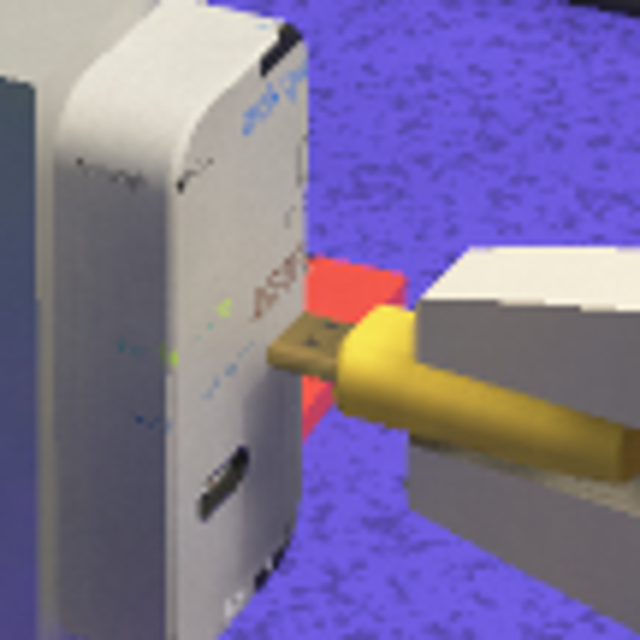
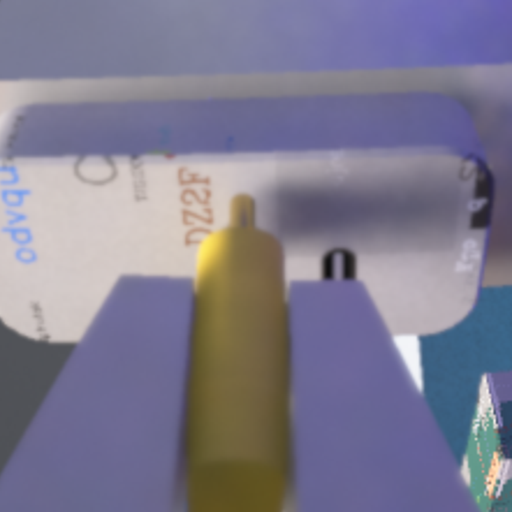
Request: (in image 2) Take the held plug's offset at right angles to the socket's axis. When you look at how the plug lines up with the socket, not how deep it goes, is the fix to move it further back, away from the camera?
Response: Yes
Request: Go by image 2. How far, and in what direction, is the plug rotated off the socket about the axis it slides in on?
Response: 4 degrees clockwise
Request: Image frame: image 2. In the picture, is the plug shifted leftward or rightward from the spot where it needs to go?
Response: It's shifted leftward.
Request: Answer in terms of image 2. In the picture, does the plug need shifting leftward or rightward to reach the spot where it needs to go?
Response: It needs shifting rightward.
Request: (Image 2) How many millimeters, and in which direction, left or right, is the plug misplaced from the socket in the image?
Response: 10 mm, left
